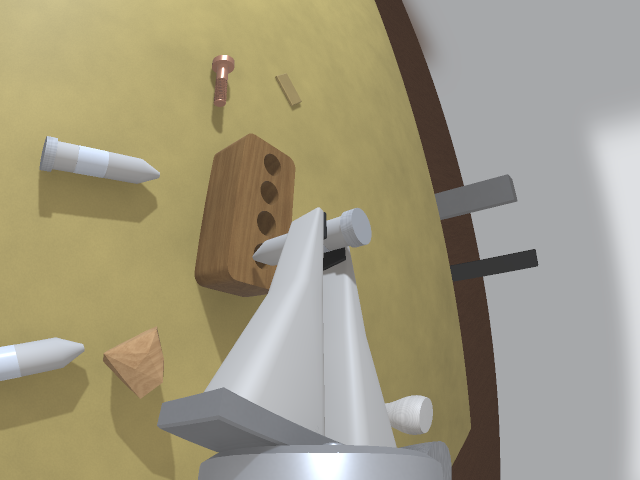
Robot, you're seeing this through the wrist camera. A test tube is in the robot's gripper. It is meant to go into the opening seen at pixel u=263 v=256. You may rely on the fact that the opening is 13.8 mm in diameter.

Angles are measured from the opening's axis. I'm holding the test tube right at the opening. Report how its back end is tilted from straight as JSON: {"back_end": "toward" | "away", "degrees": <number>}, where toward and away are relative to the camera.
{"back_end": "away", "degrees": 2}
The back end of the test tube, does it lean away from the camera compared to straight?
Yes
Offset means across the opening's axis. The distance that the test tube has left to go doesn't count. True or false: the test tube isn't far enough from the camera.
True
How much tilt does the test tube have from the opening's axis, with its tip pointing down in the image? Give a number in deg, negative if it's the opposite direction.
2
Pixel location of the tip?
[254, 257]
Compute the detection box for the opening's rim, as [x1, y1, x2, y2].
[253, 243, 273, 269]
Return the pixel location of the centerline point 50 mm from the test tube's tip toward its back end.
[340, 232]
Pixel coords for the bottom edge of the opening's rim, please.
[267, 269]
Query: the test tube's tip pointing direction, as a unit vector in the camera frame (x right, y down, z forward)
[-0.79, 0.23, 0.56]
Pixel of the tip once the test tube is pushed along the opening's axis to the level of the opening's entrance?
[250, 258]
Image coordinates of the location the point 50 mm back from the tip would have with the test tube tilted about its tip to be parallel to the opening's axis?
[339, 236]
